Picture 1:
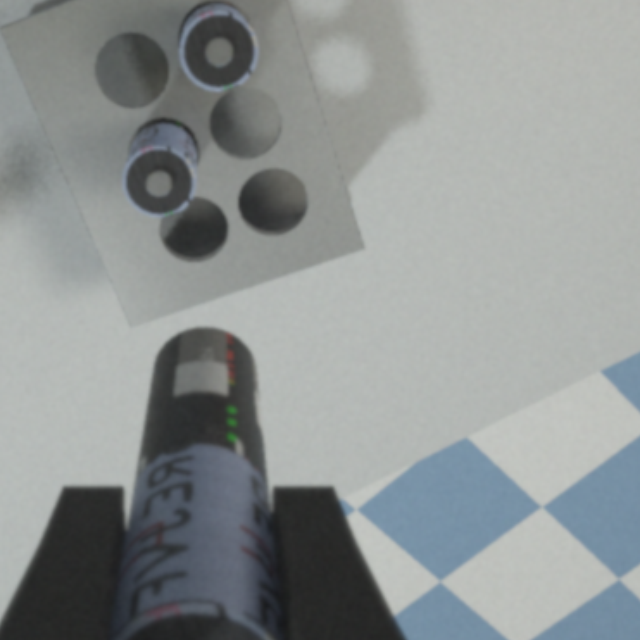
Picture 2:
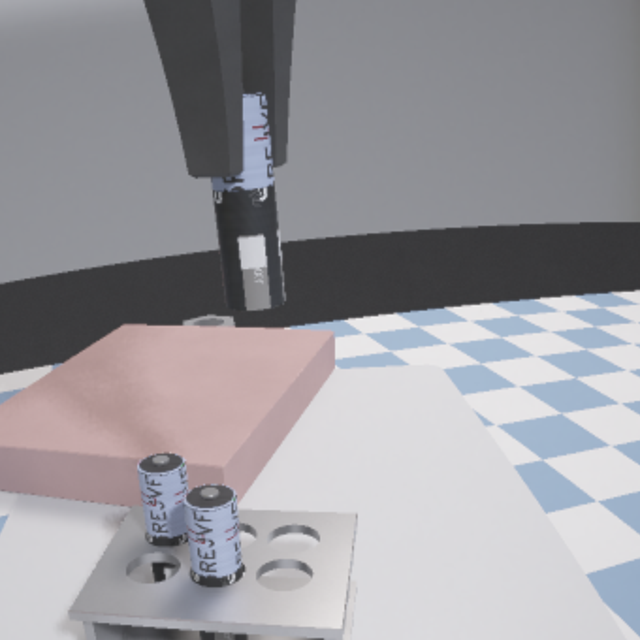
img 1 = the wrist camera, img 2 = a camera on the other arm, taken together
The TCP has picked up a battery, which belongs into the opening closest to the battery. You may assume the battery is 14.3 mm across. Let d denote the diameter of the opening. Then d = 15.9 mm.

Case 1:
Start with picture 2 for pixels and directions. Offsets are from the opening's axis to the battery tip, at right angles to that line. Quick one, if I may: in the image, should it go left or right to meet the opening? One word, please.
right
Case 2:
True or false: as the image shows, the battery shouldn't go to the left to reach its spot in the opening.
True
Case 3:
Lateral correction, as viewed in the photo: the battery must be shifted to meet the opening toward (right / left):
Right
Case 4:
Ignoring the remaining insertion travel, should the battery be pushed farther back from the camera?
No.
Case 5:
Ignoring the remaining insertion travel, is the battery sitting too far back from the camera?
Yes.
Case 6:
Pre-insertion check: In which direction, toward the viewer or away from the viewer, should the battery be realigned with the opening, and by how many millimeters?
Toward the viewer, 4 mm
